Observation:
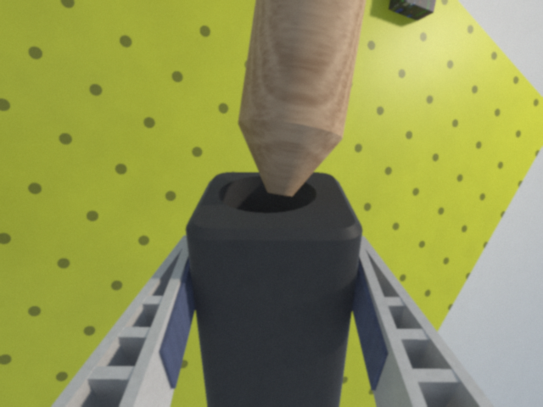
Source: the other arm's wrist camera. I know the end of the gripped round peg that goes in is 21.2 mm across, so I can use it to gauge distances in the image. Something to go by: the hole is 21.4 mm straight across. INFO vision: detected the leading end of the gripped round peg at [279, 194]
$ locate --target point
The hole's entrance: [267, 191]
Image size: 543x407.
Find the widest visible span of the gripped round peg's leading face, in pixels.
25 px
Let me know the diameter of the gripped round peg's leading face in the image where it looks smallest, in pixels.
1 px
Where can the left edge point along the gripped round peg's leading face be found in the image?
[267, 192]
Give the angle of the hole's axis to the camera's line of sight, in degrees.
68 deg
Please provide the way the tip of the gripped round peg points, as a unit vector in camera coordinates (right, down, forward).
[-0.15, 0.99, 0.08]
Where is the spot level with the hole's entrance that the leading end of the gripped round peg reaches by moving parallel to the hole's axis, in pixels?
[279, 199]
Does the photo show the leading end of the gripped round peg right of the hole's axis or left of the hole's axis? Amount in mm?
right, 2.6 mm
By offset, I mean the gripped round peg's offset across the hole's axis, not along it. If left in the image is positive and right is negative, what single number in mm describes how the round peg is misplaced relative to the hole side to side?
-2.6 mm
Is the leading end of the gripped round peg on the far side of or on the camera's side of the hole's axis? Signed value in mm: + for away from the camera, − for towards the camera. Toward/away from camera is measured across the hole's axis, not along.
-4.3
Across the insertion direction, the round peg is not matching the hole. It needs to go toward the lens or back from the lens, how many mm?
Back from the lens, 4.3 mm.
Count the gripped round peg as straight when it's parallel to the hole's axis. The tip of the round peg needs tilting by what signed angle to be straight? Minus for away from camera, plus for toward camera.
-20°
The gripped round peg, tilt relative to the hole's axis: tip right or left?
left
